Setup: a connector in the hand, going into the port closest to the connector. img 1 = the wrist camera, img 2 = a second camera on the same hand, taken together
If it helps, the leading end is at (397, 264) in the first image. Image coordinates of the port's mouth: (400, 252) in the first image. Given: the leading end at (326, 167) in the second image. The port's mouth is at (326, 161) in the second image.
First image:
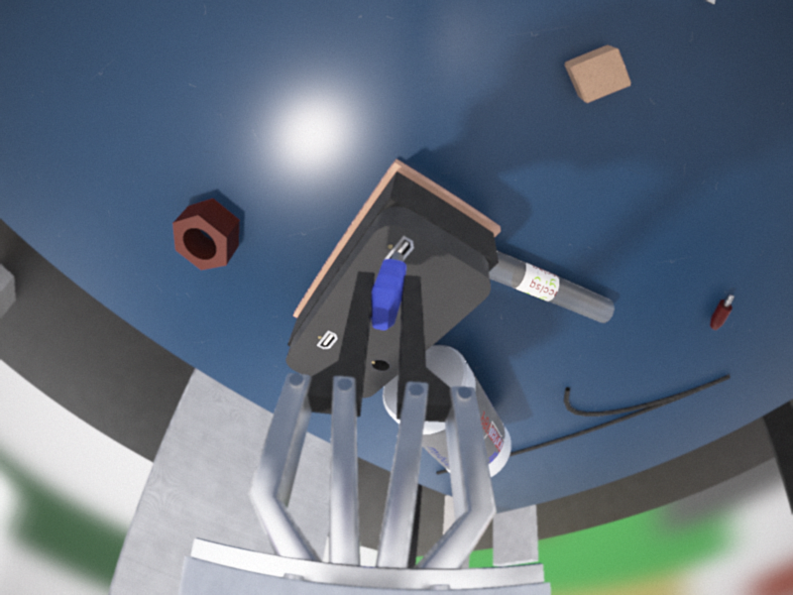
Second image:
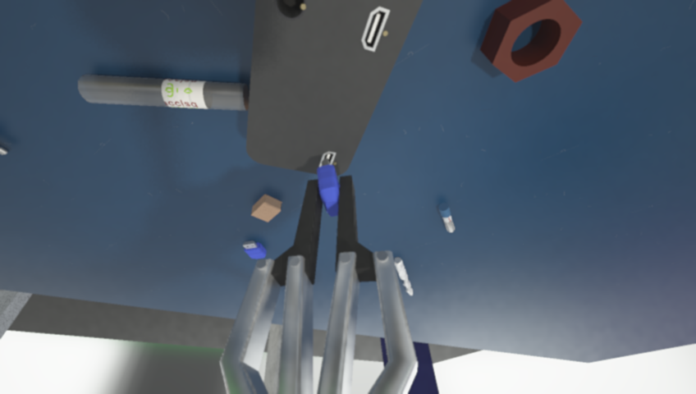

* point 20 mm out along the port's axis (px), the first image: (395, 281)
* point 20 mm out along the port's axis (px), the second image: (327, 185)
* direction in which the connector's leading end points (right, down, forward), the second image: [-0.13, -0.72, 0.68]
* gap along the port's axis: 6.7 mm
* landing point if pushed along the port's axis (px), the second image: (326, 159)
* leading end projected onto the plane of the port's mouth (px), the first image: (399, 254)
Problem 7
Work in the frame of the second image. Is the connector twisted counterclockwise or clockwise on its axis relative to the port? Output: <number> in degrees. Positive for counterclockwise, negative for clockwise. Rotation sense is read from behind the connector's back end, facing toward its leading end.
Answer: 27.6
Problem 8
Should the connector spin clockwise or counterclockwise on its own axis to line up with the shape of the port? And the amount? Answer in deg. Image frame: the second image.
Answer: clockwise, 27.6°
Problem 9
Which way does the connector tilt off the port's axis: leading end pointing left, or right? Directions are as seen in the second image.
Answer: left
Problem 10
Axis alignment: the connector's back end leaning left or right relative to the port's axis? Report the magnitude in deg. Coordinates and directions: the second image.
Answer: right, 5.5°
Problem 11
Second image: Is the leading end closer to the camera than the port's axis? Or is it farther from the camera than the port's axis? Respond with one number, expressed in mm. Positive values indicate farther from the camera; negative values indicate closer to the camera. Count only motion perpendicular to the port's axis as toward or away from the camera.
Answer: -1.7
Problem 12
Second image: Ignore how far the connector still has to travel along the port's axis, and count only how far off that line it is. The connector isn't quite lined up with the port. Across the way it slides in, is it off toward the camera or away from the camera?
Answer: toward
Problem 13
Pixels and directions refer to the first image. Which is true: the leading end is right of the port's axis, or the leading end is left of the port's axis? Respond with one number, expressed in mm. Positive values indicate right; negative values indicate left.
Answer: -0.3
